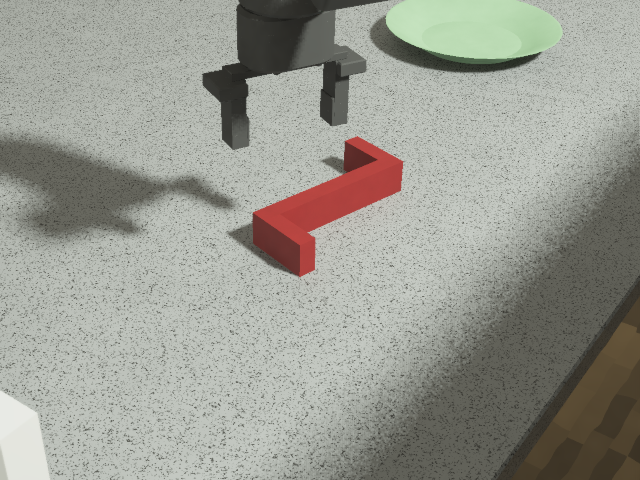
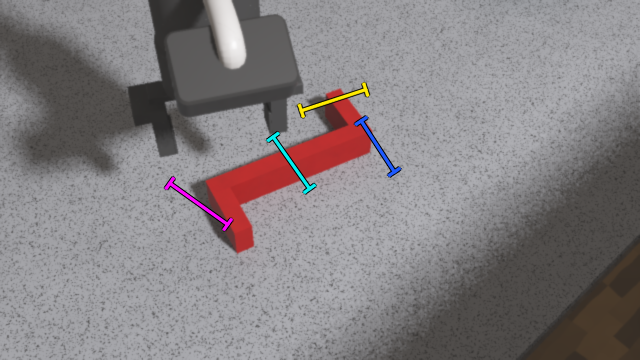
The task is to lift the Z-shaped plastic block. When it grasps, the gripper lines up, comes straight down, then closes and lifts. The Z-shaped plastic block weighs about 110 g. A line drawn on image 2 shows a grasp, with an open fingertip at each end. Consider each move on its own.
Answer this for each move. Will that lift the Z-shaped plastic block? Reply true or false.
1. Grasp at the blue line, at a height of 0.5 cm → false
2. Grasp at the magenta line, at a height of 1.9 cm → false
